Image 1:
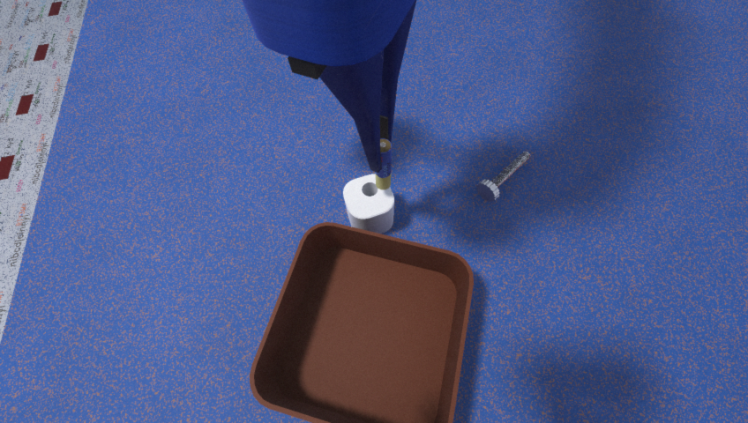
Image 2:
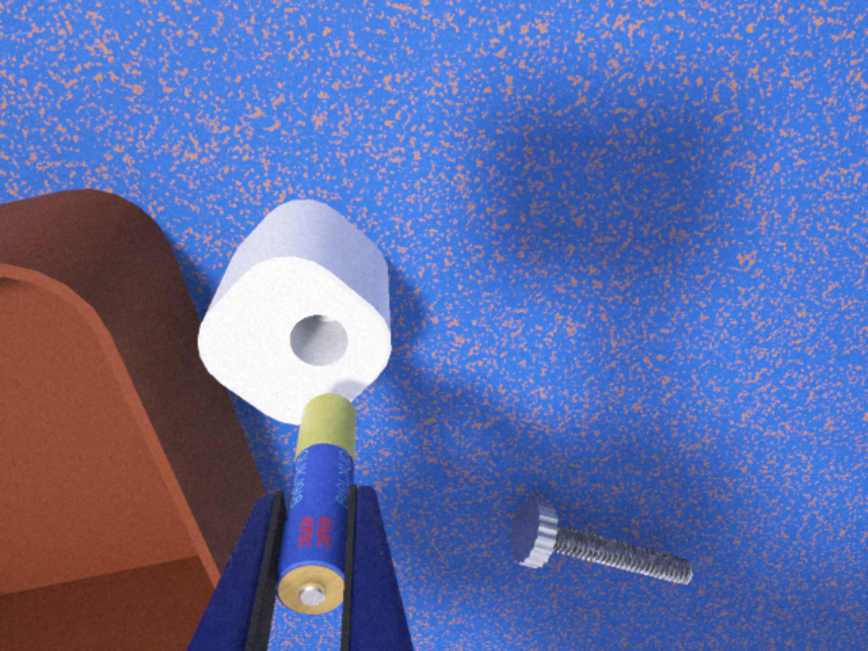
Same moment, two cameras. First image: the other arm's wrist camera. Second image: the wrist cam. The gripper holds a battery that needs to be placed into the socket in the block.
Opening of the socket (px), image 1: (369, 189)
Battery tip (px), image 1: (383, 183)
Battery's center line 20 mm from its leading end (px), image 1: (383, 168)
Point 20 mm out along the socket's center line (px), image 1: (368, 174)
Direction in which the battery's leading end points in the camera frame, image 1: [0.01, 0.43, 0.90]
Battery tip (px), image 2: (329, 415)
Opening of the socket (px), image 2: (319, 341)
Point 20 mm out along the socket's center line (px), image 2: (311, 394)
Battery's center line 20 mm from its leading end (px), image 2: (323, 481)
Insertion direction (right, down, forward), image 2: [-0.07, -0.45, 0.89]
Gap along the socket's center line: 12.0 mm
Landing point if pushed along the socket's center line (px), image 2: (332, 382)
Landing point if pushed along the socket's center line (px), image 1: (383, 192)
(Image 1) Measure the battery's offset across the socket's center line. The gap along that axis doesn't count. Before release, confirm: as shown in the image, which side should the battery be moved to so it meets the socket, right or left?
Left
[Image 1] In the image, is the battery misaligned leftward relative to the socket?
No
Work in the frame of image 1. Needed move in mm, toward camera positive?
-2.9 mm
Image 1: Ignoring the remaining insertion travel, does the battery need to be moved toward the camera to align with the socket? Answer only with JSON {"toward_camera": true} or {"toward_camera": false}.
{"toward_camera": false}
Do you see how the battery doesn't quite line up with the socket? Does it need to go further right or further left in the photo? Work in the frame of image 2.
It needs to go further left.
